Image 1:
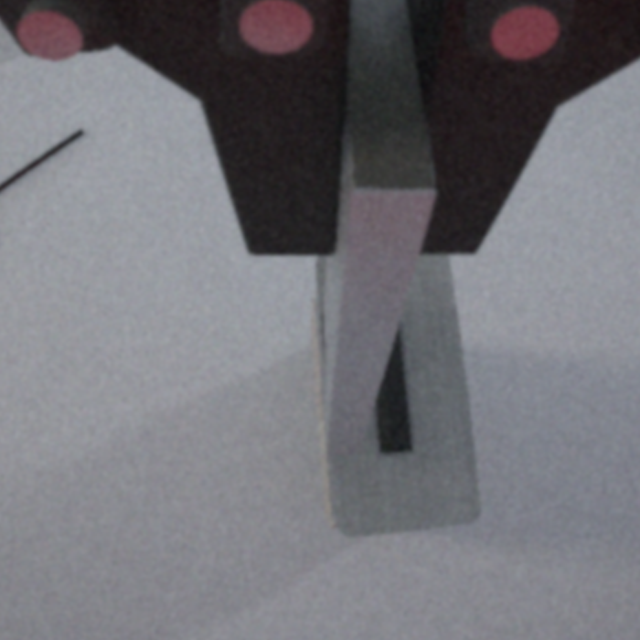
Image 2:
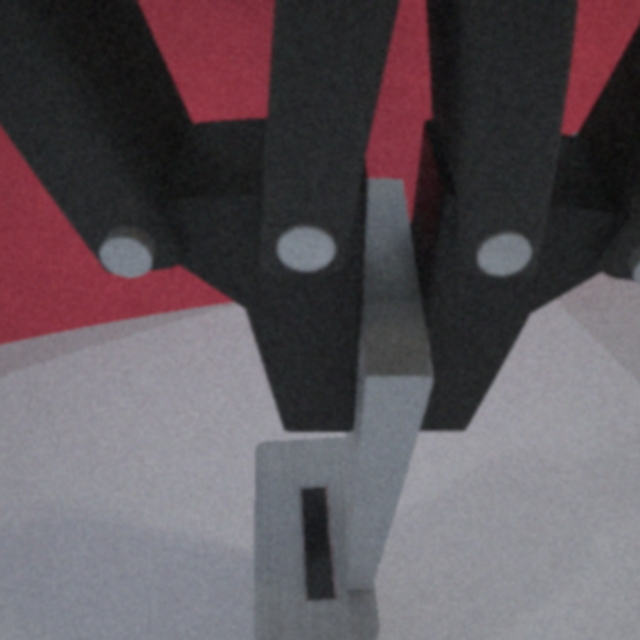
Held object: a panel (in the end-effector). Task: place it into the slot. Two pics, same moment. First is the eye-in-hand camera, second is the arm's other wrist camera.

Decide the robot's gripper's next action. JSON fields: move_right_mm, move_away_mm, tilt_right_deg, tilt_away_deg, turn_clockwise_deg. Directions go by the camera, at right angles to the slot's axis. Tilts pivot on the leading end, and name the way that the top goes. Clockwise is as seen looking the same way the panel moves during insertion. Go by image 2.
{"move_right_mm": -10.0, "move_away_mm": -1.1, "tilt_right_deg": 0, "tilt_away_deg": 10, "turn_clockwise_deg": -4}
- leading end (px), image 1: (340, 375)
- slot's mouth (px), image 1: (389, 373)
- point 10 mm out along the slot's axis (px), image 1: (395, 365)
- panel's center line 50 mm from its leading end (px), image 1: (356, 247)
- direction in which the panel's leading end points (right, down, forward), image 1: [0.00, 0.52, 0.85]
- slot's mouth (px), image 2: (316, 538)
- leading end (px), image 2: (357, 526)
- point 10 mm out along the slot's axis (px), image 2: (315, 519)
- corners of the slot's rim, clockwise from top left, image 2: (301, 486), (325, 485), (334, 597), (307, 598)
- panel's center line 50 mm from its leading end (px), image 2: (370, 424)
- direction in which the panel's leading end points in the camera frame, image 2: [0.00, 0.52, 0.85]
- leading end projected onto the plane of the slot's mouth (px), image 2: (356, 535)
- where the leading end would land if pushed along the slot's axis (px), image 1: (339, 379)

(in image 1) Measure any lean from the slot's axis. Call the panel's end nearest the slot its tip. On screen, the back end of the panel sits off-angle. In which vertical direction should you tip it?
Down

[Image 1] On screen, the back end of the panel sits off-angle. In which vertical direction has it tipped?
Up
